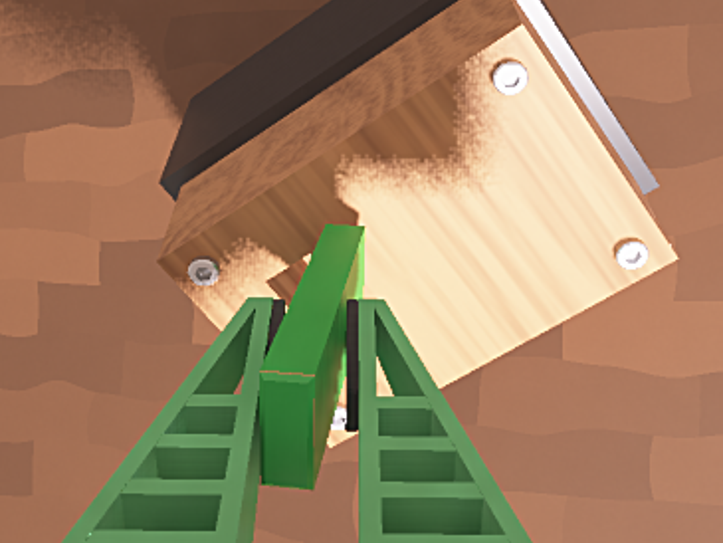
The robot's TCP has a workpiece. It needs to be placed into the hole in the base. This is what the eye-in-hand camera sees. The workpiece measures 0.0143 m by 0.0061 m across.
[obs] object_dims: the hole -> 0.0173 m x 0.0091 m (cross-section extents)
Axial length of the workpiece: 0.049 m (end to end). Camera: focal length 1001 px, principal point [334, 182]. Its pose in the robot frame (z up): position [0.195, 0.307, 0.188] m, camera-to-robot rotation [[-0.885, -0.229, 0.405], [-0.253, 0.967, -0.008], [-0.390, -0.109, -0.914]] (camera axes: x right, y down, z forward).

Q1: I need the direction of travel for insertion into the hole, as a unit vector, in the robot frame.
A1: [0.45, -0.46, -0.77]
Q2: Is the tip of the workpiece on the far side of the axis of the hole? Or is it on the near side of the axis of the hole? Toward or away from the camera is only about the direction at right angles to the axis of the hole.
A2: Near side
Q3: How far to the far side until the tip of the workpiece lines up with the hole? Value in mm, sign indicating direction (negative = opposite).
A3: +10
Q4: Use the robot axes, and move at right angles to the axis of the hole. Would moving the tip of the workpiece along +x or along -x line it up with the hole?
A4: +x
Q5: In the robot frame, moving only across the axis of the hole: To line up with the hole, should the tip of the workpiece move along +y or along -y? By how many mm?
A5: +y, 9 mm
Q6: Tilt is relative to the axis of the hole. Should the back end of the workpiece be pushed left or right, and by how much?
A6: Right, 8°
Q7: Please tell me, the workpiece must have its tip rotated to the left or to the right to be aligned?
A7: To the left.
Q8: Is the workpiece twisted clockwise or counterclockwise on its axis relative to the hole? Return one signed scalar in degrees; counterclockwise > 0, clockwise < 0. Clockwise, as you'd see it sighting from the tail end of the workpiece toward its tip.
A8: -36
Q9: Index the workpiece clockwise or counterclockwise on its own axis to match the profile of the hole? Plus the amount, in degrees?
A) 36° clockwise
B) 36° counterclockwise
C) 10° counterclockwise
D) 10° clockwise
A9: B
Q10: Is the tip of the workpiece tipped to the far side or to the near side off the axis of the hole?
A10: Far side
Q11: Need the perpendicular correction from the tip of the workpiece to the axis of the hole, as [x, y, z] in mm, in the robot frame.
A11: [3.6, 9.1, -3.3]
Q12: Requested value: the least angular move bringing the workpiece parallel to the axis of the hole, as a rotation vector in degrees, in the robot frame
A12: [-9, -9, 0]
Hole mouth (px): [319, 304]
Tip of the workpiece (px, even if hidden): [345, 267]
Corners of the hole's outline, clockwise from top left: [264, 281], [310, 253], [372, 326], [328, 352]
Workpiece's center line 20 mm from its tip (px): [325, 322]
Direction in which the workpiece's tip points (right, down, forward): [0.14, -0.30, 0.94]
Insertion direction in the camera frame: [0.02, -0.46, 0.89]
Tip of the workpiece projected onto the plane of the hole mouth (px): [345, 255]
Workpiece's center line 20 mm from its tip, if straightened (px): [344, 345]
